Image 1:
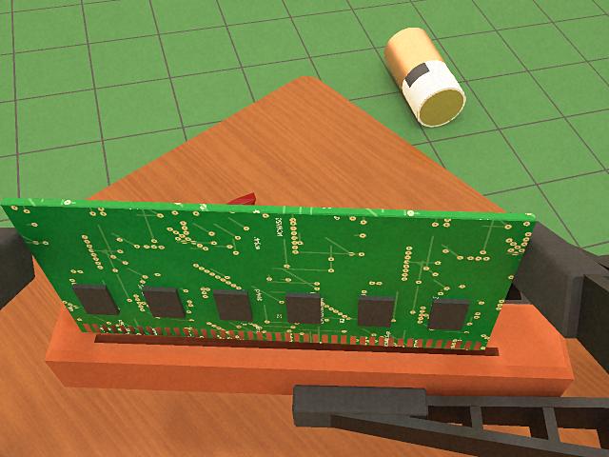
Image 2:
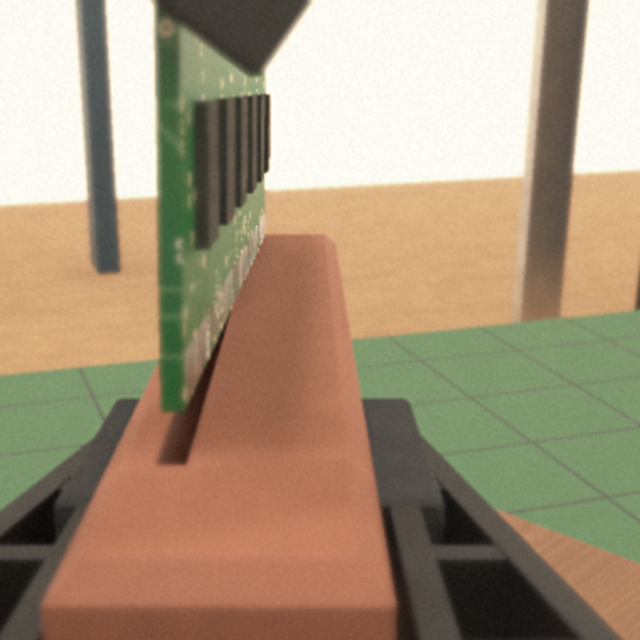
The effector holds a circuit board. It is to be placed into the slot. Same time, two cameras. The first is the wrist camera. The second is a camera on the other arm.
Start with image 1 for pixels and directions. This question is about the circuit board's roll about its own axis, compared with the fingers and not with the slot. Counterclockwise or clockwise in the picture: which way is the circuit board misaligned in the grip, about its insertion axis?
clockwise
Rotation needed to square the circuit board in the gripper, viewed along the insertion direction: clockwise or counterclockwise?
Counterclockwise
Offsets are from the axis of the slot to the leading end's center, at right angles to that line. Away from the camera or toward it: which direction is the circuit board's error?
Away from the camera.
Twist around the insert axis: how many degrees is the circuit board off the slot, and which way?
2°, clockwise
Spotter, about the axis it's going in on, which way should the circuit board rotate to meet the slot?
Counterclockwise
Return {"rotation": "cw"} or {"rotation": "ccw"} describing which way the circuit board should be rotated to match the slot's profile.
{"rotation": "ccw"}
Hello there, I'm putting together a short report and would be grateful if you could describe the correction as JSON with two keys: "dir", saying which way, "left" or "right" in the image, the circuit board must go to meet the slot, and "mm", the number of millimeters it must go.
{"dir": "right", "mm": 3.3}
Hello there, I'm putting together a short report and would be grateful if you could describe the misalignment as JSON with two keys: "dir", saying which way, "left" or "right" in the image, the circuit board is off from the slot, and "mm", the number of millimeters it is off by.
{"dir": "left", "mm": 3.3}
